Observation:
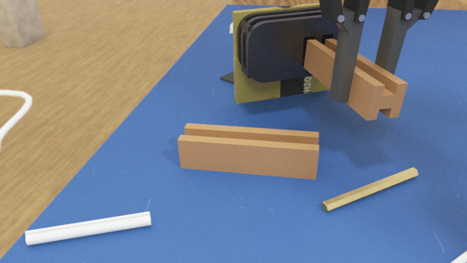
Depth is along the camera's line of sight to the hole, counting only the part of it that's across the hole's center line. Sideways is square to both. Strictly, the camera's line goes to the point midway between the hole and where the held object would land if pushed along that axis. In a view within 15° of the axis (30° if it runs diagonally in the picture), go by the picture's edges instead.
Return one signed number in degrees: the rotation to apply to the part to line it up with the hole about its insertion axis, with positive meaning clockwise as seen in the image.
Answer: -4

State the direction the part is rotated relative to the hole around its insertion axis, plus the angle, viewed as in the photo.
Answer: clockwise, 4°

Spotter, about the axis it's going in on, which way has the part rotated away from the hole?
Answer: Clockwise
